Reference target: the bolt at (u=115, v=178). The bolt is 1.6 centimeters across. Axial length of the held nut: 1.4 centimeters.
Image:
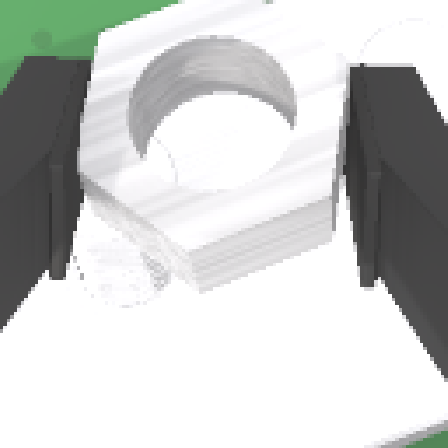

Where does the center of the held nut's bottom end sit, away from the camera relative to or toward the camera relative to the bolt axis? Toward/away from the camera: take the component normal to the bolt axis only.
toward
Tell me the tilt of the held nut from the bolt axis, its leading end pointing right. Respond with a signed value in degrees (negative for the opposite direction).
5
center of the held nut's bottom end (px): (222, 163)
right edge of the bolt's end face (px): (173, 174)
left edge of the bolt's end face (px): (57, 182)
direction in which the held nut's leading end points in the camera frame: [0.10, 0.42, 0.90]
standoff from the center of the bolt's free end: 26.6 mm
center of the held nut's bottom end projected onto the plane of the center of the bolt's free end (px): (221, 245)
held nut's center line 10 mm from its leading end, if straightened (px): (223, 126)
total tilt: 5 degrees
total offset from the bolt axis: 15.9 mm
